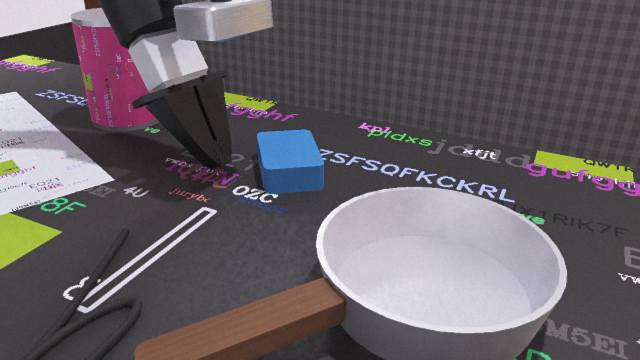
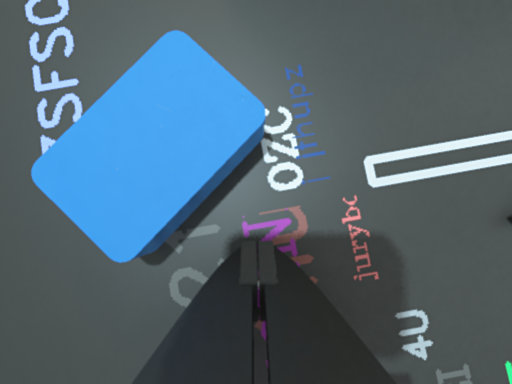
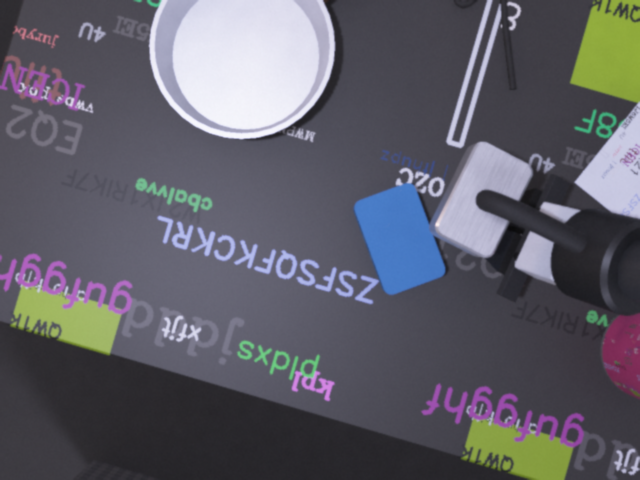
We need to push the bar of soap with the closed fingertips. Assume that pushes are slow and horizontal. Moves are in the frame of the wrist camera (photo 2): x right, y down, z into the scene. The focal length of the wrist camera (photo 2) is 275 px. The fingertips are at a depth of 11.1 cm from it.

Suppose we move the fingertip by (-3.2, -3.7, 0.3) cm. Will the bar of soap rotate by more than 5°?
No

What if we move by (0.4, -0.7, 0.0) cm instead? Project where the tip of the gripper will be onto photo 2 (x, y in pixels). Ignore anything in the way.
(268, 241)
